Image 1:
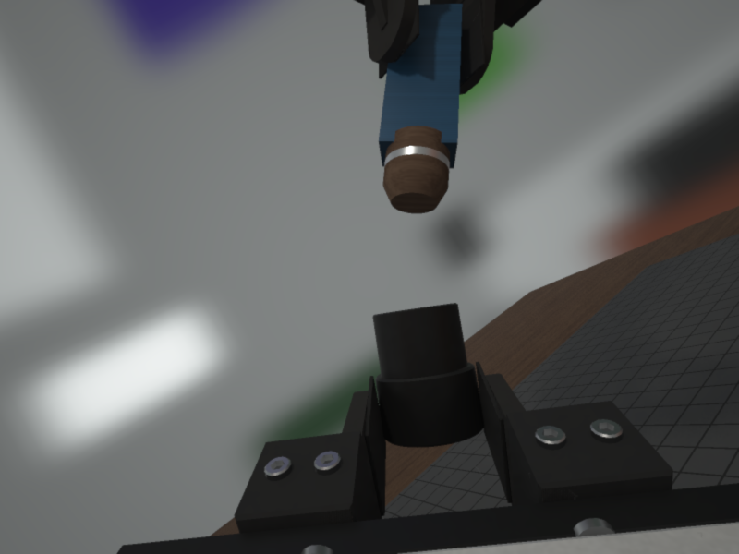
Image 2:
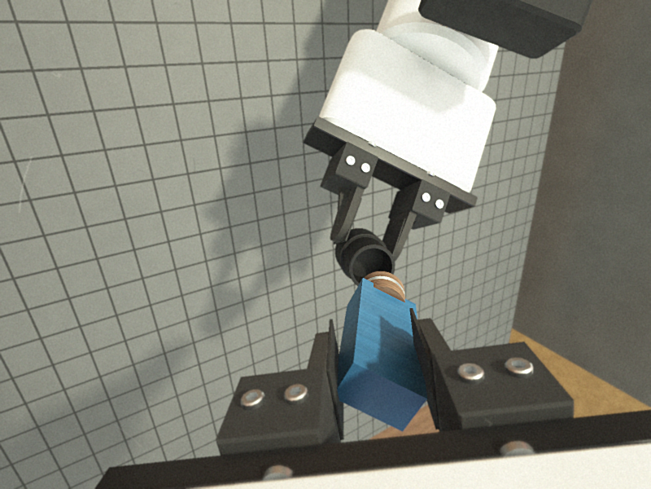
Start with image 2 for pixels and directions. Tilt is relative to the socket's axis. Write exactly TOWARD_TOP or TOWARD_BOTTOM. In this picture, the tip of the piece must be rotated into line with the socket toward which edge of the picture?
TOWARD_BOTTOM
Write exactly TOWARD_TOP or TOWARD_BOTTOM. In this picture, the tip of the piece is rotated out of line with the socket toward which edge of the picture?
TOWARD_TOP
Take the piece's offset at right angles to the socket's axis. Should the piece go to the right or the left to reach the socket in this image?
The right
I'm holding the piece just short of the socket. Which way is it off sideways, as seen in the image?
Left.
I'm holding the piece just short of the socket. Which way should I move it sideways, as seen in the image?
Right.
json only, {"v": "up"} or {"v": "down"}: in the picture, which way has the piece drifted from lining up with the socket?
{"v": "up"}
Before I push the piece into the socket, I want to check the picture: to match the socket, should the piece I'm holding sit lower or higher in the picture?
lower
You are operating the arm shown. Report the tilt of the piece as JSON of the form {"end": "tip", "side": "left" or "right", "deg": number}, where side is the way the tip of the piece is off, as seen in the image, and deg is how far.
{"end": "tip", "side": "right", "deg": 16}
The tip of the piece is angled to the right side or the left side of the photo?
It is angled to the right side.
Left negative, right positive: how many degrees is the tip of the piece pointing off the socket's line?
16°
